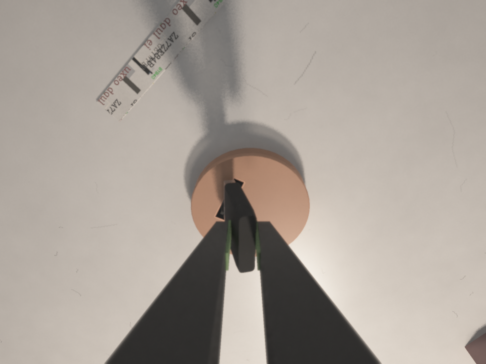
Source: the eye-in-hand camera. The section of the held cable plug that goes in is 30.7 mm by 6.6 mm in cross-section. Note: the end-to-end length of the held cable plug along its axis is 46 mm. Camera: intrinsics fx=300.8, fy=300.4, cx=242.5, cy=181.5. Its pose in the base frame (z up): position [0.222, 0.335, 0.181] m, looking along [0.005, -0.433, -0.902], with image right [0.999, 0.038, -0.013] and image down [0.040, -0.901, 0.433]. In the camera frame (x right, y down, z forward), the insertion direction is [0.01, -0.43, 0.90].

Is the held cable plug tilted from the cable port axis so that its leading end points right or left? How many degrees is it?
left, 15 degrees
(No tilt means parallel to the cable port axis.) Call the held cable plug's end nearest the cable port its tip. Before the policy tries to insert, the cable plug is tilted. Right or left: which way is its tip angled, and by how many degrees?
Left, 15 degrees
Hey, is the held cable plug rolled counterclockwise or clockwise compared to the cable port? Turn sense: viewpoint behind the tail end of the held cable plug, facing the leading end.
counterclockwise
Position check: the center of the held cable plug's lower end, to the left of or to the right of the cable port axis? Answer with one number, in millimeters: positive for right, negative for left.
0.0
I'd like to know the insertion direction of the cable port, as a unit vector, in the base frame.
[0.00, 0.00, -1.00]
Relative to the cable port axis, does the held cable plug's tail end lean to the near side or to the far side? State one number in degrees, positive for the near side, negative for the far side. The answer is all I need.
2
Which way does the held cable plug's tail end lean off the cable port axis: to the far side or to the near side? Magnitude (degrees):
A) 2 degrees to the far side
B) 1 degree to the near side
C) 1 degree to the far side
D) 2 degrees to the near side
D
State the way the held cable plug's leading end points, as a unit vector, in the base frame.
[-0.25, -0.01, -0.97]
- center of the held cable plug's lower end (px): (228, 201)
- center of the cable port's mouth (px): (229, 200)
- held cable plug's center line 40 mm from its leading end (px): (244, 238)
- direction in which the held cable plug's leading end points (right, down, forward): [-0.24, -0.42, 0.88]
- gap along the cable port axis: 2.7 mm
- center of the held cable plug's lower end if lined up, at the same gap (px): (229, 202)
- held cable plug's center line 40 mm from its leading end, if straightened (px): (224, 240)
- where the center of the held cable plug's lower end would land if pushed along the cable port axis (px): (229, 199)
